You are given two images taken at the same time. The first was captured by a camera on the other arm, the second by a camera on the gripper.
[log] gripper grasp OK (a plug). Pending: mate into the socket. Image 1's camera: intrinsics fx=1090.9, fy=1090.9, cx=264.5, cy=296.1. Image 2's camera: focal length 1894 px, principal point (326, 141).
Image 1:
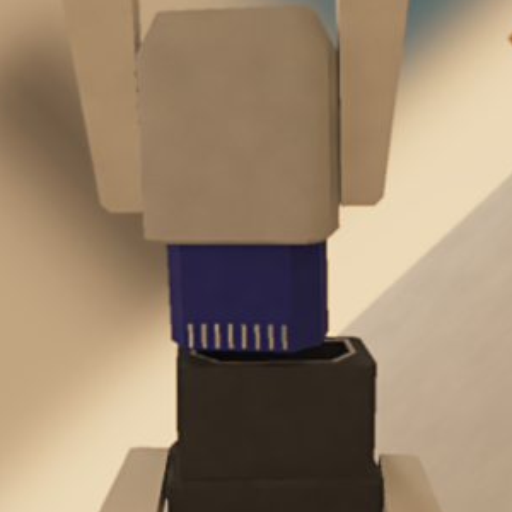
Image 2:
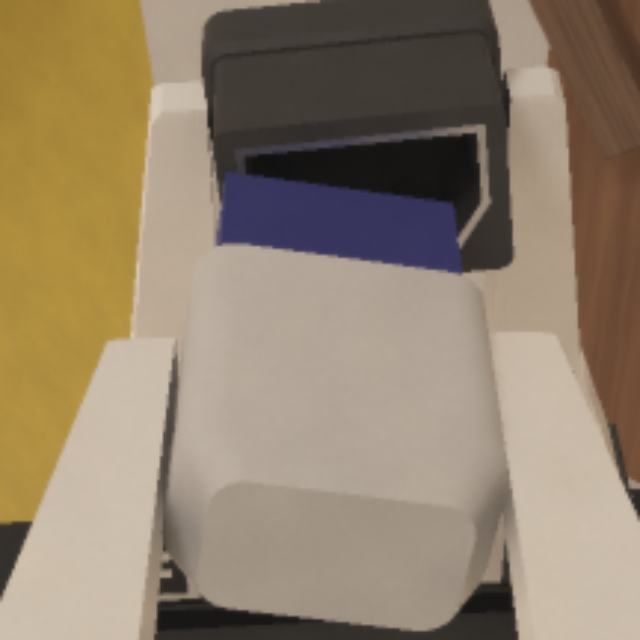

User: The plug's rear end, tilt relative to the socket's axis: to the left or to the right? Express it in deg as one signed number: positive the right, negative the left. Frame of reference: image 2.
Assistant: -2

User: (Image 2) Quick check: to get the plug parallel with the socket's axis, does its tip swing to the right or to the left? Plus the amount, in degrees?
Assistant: 2° left

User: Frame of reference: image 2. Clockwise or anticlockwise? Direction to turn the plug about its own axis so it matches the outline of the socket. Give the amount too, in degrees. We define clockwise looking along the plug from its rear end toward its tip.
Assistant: 15° anticlockwise

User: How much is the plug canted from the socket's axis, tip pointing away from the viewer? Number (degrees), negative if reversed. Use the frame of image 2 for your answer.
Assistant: 0

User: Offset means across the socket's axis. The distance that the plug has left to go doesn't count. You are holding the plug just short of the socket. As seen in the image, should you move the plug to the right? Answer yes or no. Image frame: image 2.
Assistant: Yes

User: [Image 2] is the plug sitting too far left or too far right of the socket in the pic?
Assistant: too far left

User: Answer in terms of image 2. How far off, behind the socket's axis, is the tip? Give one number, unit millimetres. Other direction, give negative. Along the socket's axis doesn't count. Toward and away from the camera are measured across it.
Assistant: 2.9

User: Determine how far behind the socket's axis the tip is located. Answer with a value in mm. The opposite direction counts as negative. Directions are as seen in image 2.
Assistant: 2.9
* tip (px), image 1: (247, 341)
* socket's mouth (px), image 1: (273, 351)
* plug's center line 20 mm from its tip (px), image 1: (243, 208)
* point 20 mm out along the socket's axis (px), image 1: (273, 221)
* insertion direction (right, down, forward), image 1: [0.00, 0.98, 0.18]
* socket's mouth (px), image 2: (366, 201)
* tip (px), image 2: (329, 240)
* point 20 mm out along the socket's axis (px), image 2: (378, 308)
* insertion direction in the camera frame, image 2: [-0.04, -0.47, 0.88]
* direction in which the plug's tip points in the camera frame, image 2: [-0.01, -0.48, 0.88]
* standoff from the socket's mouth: 2.2 mm
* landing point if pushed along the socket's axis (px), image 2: (328, 229)
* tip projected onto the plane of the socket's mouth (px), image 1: (247, 355)

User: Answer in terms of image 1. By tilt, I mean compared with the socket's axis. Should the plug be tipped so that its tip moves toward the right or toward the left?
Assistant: Its tip should move toward the left.

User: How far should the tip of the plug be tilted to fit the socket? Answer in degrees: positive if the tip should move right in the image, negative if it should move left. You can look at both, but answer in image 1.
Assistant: -2°
